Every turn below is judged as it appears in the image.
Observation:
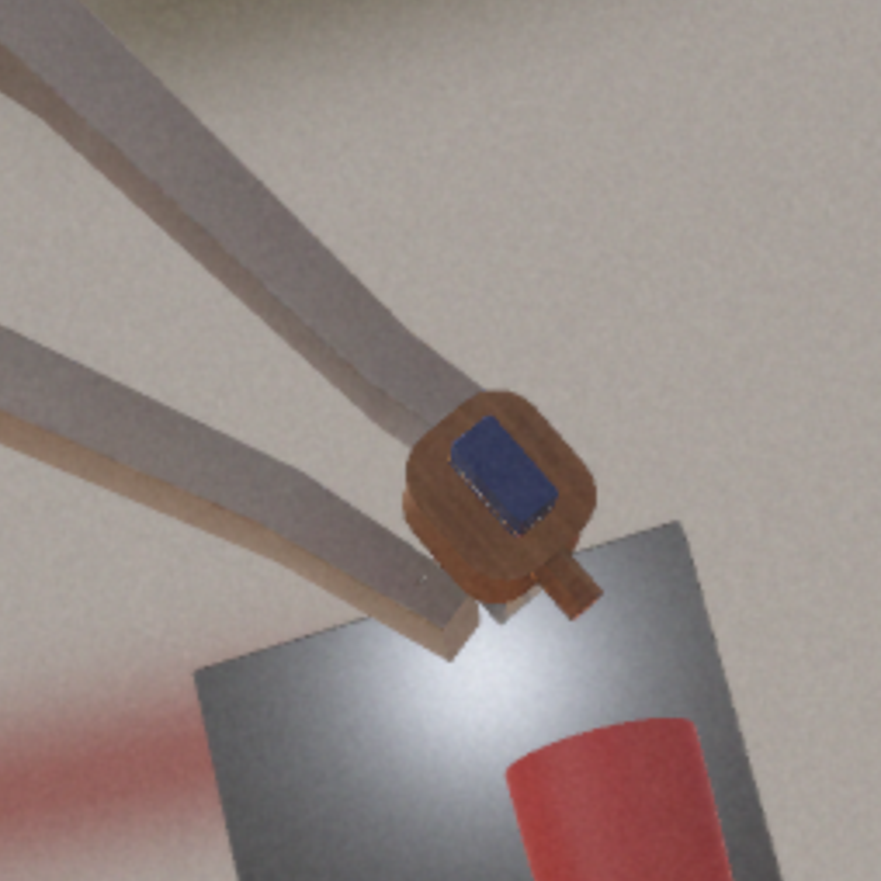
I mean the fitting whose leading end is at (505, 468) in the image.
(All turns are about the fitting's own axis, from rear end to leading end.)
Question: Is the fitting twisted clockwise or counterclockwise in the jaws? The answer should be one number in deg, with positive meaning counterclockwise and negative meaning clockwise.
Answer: -13

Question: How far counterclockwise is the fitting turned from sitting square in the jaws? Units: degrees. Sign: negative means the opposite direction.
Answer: -13
